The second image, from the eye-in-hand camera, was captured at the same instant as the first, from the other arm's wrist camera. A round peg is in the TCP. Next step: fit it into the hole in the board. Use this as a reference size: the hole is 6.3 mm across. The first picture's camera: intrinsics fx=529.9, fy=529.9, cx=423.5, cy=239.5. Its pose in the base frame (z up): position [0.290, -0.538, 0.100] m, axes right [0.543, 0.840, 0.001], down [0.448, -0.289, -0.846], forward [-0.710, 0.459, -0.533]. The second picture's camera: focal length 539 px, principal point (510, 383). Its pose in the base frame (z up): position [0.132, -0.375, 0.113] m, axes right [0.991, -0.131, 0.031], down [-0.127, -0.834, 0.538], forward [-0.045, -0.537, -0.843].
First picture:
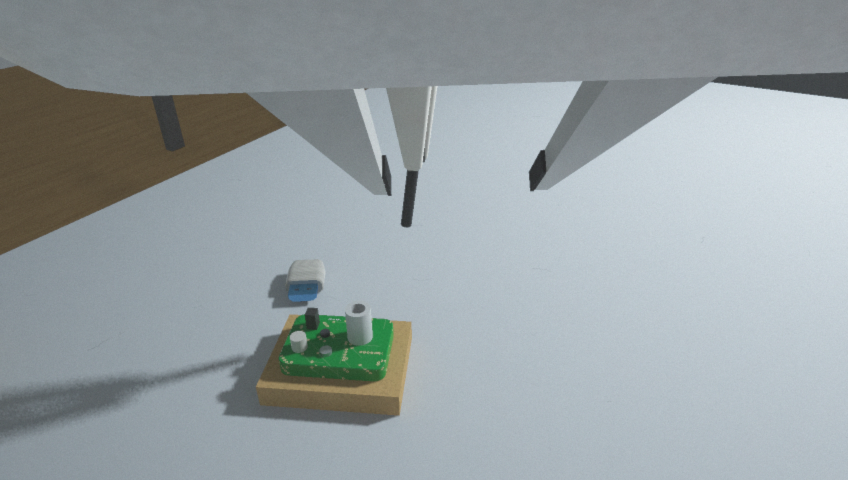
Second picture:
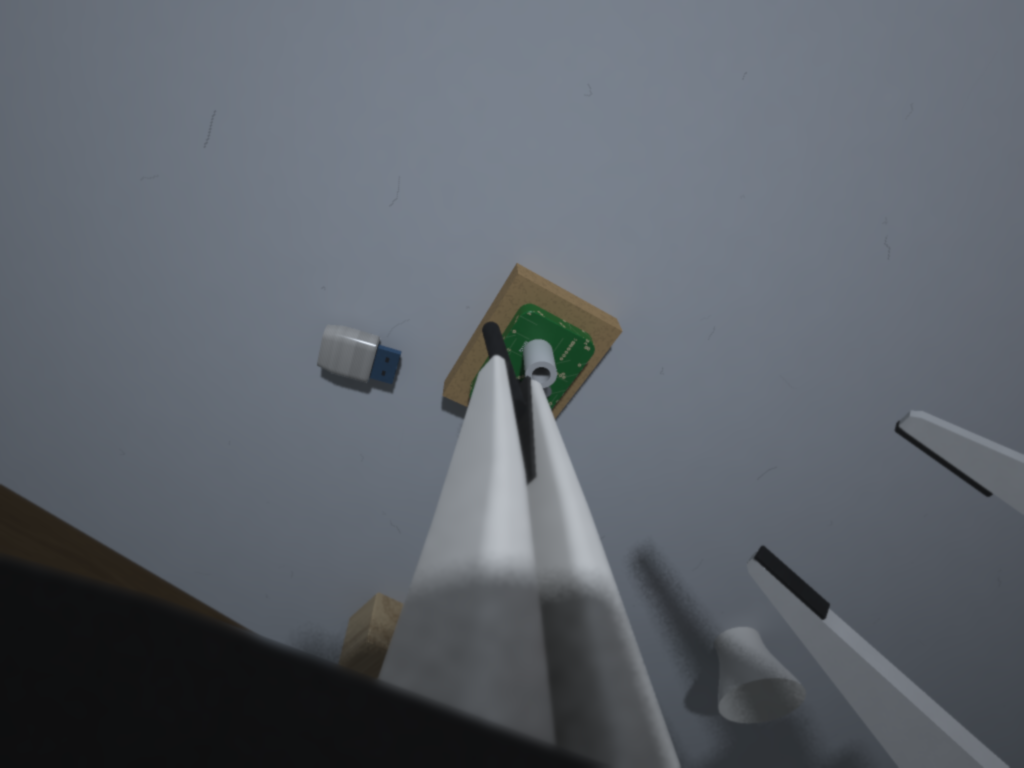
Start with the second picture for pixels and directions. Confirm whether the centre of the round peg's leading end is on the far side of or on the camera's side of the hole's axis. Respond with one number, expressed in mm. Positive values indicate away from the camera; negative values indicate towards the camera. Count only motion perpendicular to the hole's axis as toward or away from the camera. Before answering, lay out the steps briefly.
The second picture: tip at (490, 329), hole at (541, 375)
The first picture: tip at (406, 224), hole at (357, 308)
Let g be the gap along the axis, d the offset away from the second picture's camera, and s the offset to the right in the second picture
s ≈ -13.6 mm
In the second picture it looks -13.8 mm out along the axis: 0.53 g + 0.85 d + 0.06 s = -13.8
In the first picture it looks 33.3 mm out along the axis: 0.77 g - 0.23 d - 0.59 s = 33.3
Solving: g = 23.8 mm, d = -30.1 mm
Answer: -30.1
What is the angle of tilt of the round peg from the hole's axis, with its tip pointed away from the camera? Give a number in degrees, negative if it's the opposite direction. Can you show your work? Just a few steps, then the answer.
Tip at (490, 329)
30 mm back along its center line: (506, 382)
If it were straight, that would be at (490, 392)
The difference has a component of 8.1 px towards the camera
At about 3.88 px/mm, that's 8.1 / 3.88 = 2.1 mm
Its rear end leans asin(2.1 / 30) = 4° that way, so its tip points away from the camera
Answer: 4
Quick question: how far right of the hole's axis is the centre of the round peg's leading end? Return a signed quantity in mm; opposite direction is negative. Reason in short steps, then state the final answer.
Tip at (490, 329), hole at (541, 375)
Gap along the axis ≈ 23.8 mm
Pushed straight in, it lands at (490, 294)
Its miss has a component of 42.8 px left
Scale that way ≈ 3.16 px/mm
Offset = 42.8 / 3.16 = 13.5 mm
Answer: -13.5
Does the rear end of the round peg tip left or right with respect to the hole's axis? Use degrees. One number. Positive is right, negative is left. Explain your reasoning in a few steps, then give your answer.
Tip at (490, 329)
30 mm back along its center line: (506, 382)
If it were straight, that would be at (490, 392)
The difference has a component of 16.7 px right
At about 4.61 px/mm, that's 16.7 / 4.61 = 3.6 mm
Its rear end leans asin(3.6 / 30) = 7° that way, so its tip points left
Answer: 7
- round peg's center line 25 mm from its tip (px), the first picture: (412, 173)
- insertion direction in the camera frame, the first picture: [0.00, 0.85, 0.53]
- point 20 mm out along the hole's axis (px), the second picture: (546, 410)
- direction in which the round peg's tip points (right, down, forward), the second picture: [-0.14, -0.46, 0.87]
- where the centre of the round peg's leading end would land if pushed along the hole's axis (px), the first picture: (407, 270)
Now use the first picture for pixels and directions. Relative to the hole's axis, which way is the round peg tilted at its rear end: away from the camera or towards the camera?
towards
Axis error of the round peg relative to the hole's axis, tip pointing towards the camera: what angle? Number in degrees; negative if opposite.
-5
